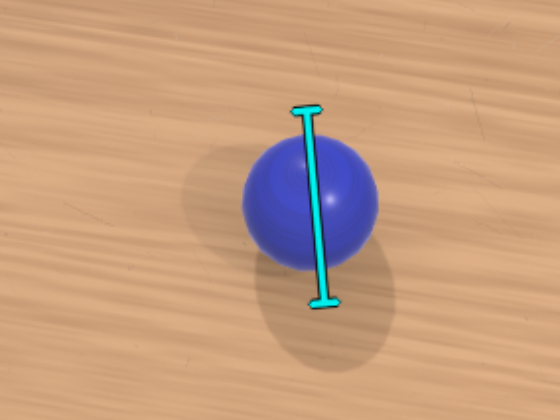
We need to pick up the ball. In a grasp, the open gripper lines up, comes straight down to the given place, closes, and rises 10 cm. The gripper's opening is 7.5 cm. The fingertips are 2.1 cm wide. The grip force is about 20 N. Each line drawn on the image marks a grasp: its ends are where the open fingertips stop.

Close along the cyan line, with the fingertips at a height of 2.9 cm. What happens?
It's held firmly, and lifts cleanly.
